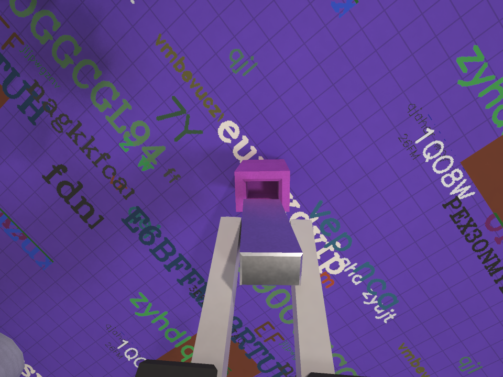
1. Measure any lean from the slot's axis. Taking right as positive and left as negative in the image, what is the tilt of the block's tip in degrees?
-4°
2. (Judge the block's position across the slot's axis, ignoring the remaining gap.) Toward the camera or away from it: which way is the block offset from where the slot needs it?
Away
